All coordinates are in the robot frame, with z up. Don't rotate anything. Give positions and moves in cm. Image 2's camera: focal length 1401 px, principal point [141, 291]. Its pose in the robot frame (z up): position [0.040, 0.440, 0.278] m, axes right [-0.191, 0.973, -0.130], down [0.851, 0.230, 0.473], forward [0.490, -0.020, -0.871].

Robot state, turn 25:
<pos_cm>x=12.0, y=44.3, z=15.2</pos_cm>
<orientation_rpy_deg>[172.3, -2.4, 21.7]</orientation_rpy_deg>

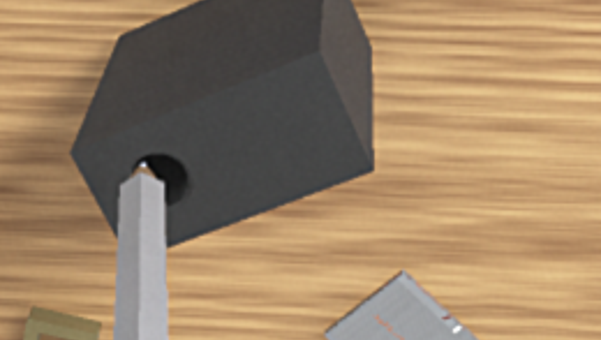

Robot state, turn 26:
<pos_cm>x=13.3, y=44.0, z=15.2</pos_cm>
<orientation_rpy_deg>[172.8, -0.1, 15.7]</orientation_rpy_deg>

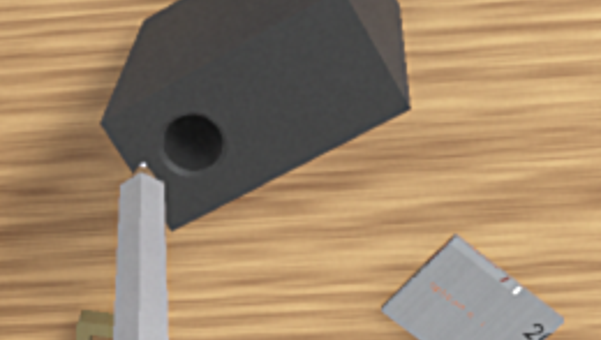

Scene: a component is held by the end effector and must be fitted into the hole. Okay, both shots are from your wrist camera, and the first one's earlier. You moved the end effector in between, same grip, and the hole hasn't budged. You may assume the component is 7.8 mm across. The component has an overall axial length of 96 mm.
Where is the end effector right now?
x=13.3, y=44.0, z=15.2
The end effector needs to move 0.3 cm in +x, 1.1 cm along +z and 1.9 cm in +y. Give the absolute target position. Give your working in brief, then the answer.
Now at x=13.3, y=44.0, z=15.2
Move by x=0.3, y=1.9, z=1.1
x: 13.3 + 0.3 = 13.6
y: 44.0 + 1.9 = 45.9
z: 15.2 + 1.1 = 16.3
=> x=13.6, y=45.9, z=16.3
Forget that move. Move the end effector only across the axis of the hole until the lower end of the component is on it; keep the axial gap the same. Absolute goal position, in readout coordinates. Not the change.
x=13.1, y=44.7, z=15.2
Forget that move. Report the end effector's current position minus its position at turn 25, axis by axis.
x=1.3, y=-0.3, z=0.0
